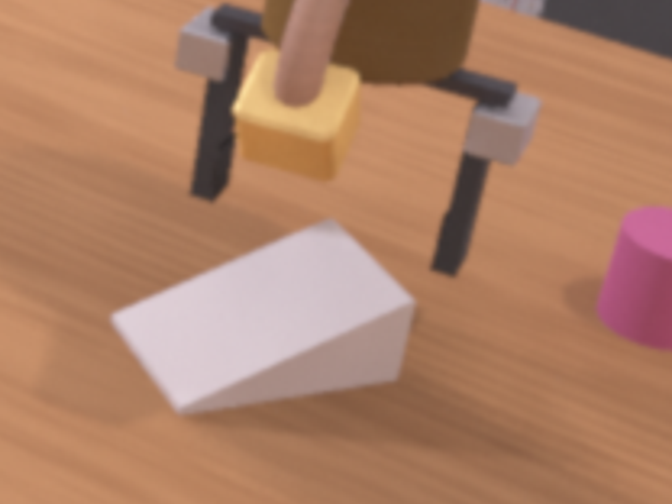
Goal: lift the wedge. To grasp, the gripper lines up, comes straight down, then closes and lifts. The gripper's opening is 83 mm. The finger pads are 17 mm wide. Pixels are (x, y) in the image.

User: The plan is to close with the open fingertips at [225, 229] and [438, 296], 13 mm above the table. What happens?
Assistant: It slips out as the fingers close.
